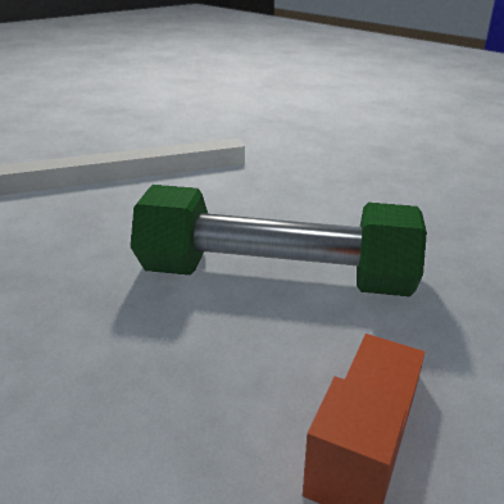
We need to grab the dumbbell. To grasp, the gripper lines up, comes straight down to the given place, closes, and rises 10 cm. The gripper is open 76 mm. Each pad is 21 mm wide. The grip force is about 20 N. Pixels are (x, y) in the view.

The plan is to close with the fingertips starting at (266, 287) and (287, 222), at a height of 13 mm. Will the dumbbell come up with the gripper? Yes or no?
Yes
